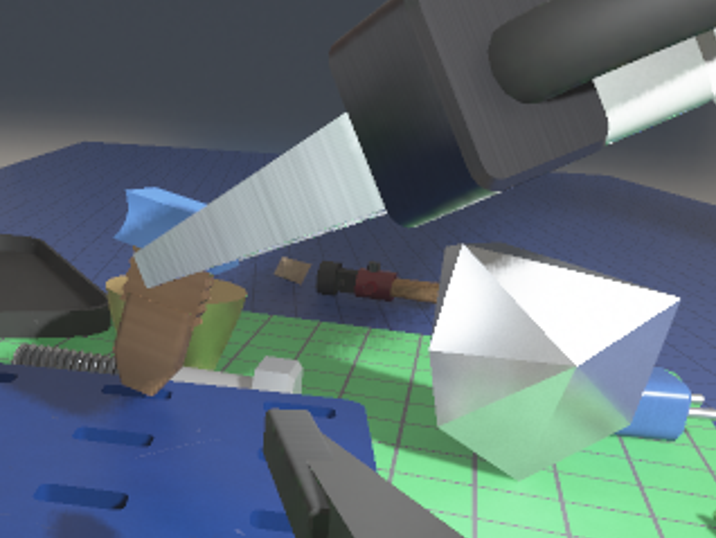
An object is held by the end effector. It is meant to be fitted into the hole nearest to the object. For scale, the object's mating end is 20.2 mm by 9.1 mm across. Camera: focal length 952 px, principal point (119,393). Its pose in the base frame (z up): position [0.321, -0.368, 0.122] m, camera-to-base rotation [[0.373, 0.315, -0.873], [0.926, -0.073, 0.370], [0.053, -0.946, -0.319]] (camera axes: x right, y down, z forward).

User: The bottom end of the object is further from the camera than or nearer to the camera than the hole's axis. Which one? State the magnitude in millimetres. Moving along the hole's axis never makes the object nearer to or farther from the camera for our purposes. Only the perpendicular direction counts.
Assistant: 1.9 mm nearer
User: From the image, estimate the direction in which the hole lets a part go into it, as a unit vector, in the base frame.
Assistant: [0.00, 0.00, -1.00]
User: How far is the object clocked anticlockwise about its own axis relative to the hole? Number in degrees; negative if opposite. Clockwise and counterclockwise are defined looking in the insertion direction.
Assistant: -14
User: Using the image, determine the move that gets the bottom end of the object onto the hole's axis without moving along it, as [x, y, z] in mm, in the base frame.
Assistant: [-1.9, 0.3, 0.0]
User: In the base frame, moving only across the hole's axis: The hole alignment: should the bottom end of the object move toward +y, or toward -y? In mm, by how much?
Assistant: 0.3 mm +y
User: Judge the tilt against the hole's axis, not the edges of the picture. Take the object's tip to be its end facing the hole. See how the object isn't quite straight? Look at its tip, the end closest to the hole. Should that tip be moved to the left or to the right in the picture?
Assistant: Right
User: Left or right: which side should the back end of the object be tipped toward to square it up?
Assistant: Left
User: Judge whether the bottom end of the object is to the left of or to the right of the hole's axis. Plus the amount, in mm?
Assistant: 0.5 mm right
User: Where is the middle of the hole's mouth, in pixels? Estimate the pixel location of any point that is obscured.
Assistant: (136,392)
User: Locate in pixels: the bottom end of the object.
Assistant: (138,387)
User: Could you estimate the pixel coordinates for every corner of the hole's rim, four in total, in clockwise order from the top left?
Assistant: (105,383), (173,390), (169,400), (99,393)
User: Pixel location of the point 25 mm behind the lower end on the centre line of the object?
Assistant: (161,308)
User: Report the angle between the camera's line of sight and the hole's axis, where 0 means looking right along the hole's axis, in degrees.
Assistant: 72
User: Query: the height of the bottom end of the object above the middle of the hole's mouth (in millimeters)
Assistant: 1.9
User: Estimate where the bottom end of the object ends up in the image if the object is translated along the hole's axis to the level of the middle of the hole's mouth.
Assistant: (138,394)
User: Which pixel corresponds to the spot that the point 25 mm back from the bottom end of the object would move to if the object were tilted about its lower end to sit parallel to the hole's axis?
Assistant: (144,304)
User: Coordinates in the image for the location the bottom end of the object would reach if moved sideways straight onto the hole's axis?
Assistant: (137,385)
